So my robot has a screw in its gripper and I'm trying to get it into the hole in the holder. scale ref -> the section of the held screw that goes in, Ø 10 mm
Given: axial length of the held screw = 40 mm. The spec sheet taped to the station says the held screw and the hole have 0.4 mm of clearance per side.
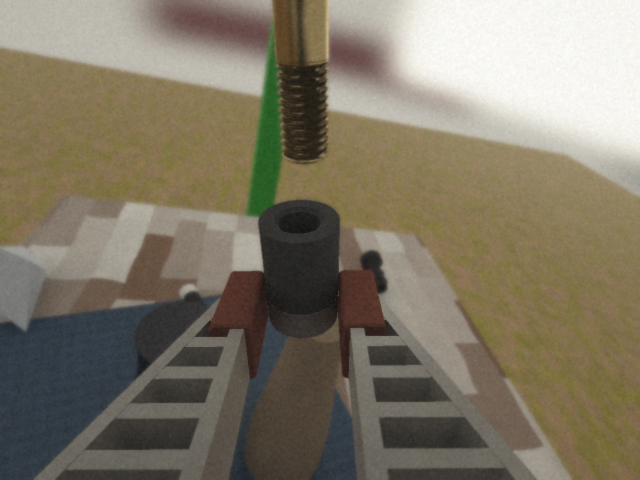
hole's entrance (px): (299, 219)
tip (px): (305, 155)
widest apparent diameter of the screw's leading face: 45 px
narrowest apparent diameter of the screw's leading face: 18 px
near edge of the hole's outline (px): (299, 231)
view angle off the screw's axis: 68°
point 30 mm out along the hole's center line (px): (293, 95)
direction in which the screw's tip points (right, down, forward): [0.01, 0.82, 0.57]
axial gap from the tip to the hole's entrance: 19.2 mm
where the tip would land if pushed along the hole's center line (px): (307, 231)
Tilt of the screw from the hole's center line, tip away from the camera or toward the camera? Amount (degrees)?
0°
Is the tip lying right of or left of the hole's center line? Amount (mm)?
right, 1.9 mm
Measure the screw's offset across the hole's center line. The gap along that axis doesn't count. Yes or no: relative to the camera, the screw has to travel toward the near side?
No
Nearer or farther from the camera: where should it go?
farther
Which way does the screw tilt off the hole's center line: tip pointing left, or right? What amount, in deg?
0°
